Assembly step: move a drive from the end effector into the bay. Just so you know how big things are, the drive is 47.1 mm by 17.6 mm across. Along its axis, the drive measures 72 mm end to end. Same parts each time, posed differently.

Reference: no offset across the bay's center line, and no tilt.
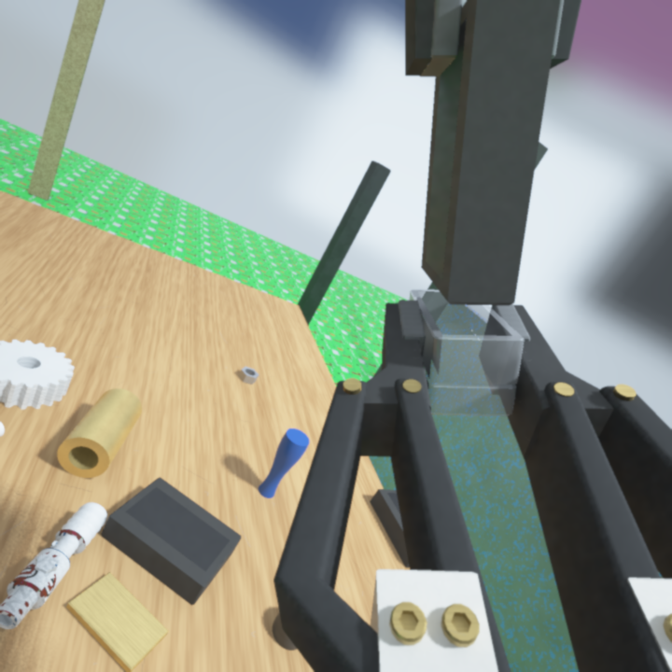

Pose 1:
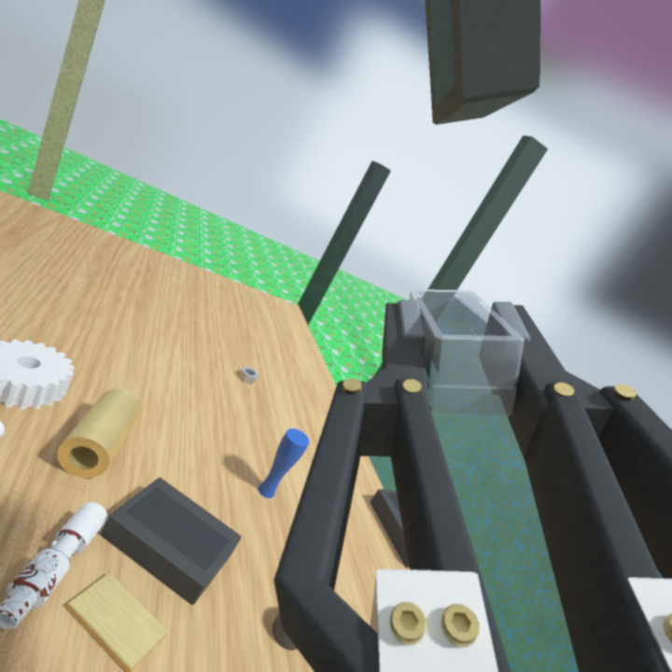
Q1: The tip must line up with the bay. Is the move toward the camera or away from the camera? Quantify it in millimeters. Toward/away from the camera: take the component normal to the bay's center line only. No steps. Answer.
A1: toward, 3.7 mm
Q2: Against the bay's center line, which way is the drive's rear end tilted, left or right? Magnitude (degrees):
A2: left, 8 degrees
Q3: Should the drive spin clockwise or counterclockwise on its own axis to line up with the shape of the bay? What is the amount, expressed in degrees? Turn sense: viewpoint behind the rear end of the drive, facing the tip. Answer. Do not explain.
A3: counterclockwise, 1 degree
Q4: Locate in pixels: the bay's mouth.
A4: (457, 309)
